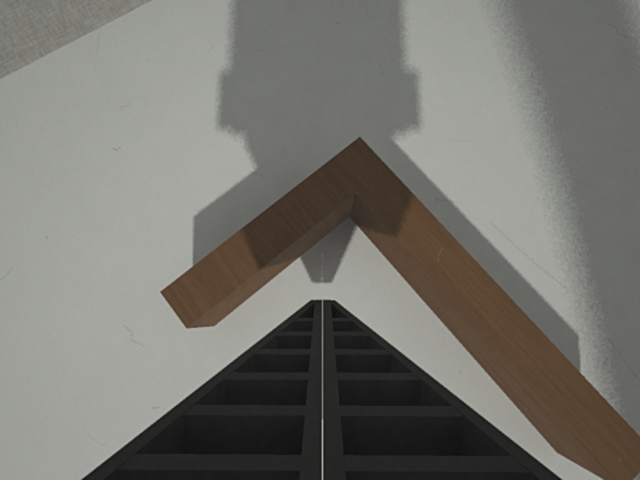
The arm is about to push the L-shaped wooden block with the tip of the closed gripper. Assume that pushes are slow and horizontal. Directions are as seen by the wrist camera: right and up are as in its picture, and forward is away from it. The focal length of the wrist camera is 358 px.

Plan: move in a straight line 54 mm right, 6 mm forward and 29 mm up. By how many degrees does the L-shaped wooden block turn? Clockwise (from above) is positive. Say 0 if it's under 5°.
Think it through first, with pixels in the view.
The push goes from [322, 321] to [458, 246].
In the view, it goes mostly right.
The center of mass is at [391, 280]. Projected to the push's height, it's at [395, 278].
The push's line passes through the center of mass.
Pushing right, through the center of mass, slides it with almost no turn.
Answer: 0
